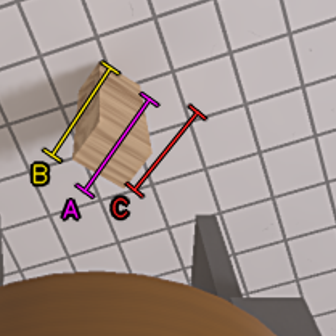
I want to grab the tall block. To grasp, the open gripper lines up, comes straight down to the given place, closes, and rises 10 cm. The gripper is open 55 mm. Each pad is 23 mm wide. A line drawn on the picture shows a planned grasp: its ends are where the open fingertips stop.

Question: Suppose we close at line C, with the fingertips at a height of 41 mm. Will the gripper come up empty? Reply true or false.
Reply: true
